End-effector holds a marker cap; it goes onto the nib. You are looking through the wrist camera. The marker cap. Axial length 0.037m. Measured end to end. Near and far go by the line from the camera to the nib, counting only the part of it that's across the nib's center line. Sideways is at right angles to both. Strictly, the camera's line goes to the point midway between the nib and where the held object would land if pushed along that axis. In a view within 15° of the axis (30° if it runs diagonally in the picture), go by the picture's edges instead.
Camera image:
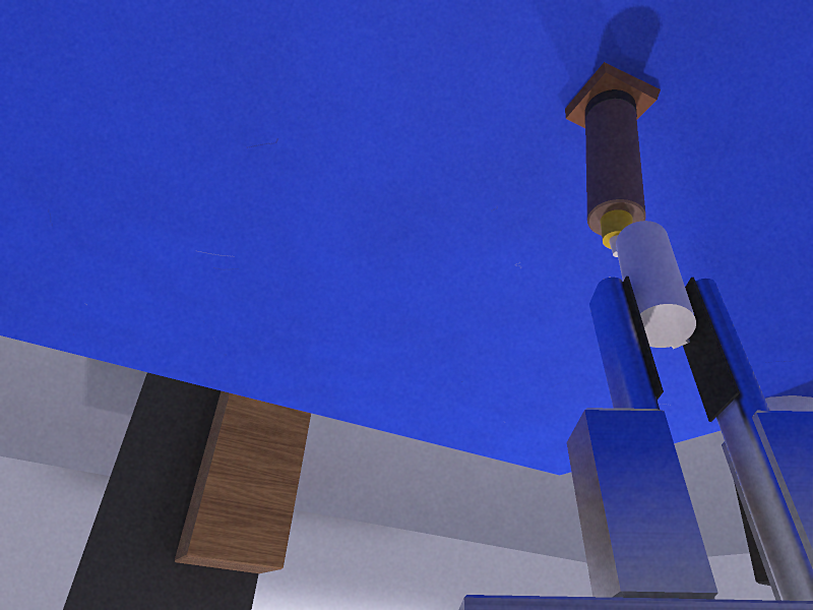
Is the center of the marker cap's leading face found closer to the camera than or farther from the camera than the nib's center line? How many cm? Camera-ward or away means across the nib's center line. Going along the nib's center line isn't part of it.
0.80 cm closer
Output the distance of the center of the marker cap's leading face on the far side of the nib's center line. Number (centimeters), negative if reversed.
-0.80
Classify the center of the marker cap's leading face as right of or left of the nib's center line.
right
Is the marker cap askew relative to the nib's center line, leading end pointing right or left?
left
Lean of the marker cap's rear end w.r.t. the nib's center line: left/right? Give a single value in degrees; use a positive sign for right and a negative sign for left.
5
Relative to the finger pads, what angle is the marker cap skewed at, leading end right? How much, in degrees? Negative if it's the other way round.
9
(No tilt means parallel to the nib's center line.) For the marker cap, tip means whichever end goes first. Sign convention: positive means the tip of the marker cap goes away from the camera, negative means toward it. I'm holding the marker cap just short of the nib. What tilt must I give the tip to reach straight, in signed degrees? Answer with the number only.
-16
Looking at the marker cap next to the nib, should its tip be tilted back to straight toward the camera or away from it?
Its tip should be tilted back toward the camera.
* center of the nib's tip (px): [618, 254]
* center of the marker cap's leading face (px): [641, 241]
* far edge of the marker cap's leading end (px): [643, 260]
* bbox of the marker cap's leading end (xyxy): [615, 220, 667, 260]
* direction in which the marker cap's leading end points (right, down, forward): [0.17, -0.63, 0.75]
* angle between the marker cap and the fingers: 15°
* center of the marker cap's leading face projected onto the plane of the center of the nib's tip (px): [640, 234]
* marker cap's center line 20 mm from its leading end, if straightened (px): [646, 298]
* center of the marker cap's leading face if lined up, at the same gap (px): [618, 260]
